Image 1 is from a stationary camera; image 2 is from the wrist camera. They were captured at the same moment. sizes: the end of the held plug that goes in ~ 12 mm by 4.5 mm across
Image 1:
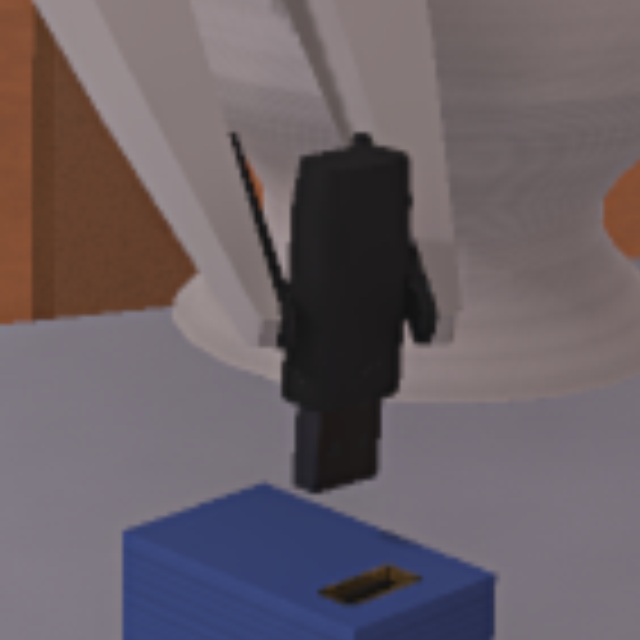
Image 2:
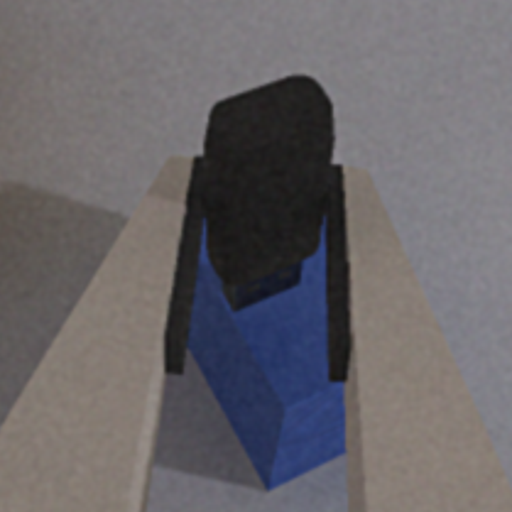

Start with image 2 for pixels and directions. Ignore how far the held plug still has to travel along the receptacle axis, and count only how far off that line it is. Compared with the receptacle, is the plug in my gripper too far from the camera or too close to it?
It's too close to the camera.
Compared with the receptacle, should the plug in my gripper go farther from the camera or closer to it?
It should go farther from the camera.
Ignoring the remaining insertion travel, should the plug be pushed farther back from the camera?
Yes.
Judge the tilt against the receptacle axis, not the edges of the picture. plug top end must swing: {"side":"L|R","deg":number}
{"side":"R","deg":2}
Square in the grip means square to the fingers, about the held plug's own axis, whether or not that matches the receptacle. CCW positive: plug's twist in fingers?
+30°
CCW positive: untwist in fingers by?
-30°
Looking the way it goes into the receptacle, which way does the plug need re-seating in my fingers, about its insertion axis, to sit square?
Clockwise
